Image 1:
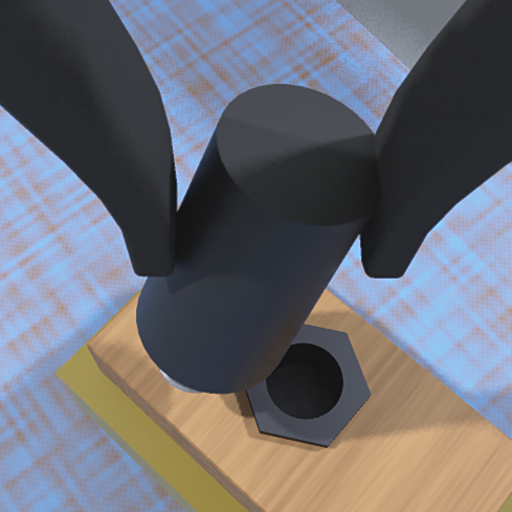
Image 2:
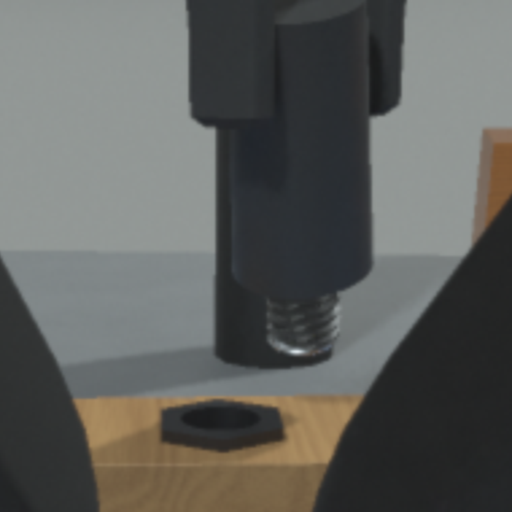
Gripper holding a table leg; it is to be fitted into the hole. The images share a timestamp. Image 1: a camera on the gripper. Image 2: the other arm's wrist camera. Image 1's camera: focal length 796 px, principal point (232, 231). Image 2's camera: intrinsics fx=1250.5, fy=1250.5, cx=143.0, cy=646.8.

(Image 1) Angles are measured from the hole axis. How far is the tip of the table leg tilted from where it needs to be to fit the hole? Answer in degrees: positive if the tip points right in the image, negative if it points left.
-15°

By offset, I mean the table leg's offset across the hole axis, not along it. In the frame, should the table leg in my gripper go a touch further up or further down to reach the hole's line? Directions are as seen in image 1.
down

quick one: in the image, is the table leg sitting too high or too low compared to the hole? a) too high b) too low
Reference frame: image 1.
a

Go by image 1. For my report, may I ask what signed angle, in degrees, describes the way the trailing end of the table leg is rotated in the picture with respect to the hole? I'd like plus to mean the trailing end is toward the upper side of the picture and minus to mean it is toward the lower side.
+9°

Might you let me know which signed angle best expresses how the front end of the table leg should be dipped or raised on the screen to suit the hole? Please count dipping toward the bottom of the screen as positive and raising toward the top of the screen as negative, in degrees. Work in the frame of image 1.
-9°

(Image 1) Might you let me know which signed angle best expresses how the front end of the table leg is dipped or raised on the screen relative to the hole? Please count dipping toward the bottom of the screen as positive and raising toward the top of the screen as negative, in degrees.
+9°

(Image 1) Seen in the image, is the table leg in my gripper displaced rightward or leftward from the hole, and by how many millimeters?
Leftward, 24 mm

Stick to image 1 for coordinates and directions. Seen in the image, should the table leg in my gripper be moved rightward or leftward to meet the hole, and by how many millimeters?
Rightward, 24 mm
